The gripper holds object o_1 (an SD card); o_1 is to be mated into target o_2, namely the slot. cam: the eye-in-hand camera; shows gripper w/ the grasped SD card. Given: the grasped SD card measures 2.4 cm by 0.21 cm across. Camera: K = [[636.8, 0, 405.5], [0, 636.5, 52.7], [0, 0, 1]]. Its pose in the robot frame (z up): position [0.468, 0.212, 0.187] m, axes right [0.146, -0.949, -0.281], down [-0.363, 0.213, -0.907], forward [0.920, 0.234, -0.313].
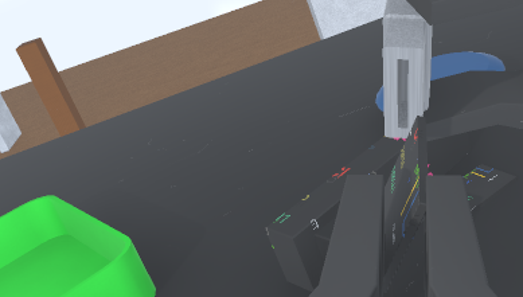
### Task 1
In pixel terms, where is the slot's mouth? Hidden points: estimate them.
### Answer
(402, 95)
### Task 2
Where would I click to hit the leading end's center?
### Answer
(403, 155)
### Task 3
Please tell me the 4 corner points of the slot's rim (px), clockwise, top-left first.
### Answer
(397, 59), (408, 59), (408, 128), (397, 127)
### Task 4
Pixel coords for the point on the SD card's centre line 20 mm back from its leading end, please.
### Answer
(402, 209)
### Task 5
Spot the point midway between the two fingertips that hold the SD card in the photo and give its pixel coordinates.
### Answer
(404, 215)
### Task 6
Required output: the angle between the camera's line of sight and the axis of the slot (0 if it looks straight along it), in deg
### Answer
39
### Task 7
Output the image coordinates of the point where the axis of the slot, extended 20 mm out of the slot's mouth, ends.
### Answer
(396, 143)
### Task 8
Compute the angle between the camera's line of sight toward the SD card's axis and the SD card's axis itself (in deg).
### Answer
35
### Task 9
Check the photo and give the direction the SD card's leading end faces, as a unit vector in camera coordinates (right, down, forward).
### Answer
[0.00, -0.43, 0.90]
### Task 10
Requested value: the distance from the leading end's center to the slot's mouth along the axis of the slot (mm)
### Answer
30.2
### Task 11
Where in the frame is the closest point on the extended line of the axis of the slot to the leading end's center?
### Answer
(393, 171)
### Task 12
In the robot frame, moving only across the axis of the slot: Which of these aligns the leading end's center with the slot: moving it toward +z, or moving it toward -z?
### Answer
-z
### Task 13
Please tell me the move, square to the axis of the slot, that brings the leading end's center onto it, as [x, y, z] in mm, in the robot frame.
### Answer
[1.0, 4.0, -4.2]
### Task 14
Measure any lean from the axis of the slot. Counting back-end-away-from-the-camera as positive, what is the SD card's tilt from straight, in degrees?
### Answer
-10 degrees
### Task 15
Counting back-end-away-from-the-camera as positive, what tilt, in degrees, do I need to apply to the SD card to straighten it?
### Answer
10 degrees
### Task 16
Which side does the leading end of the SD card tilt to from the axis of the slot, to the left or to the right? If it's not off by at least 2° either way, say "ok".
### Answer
Left
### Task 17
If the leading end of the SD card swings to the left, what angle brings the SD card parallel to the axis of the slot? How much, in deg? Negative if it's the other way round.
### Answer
-3
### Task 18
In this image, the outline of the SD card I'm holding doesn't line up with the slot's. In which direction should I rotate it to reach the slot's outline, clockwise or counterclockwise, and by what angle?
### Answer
Counterclockwise, 20°.
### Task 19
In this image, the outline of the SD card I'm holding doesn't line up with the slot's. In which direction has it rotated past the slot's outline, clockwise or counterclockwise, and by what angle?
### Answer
Clockwise, 20°.
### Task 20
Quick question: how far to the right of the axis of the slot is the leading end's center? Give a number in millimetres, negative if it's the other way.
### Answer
2.0
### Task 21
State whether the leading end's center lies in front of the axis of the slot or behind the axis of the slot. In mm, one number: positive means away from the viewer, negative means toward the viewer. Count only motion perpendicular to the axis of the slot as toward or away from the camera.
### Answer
-5.6
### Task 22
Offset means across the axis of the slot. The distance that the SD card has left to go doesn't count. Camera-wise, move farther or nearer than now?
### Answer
Farther
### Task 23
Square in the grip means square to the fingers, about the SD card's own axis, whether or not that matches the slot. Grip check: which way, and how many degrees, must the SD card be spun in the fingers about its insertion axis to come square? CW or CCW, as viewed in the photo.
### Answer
CCW 20°
